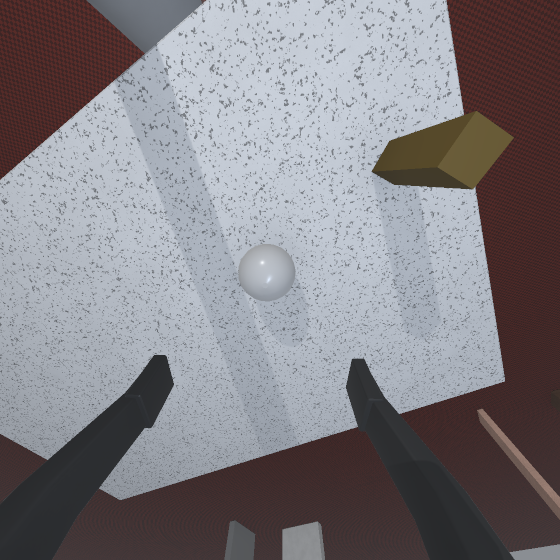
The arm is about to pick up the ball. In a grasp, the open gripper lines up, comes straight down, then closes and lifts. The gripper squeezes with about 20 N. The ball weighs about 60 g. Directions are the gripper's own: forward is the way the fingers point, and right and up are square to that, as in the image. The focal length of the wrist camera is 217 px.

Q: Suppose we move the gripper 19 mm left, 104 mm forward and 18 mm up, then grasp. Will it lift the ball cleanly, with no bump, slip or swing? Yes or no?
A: Yes
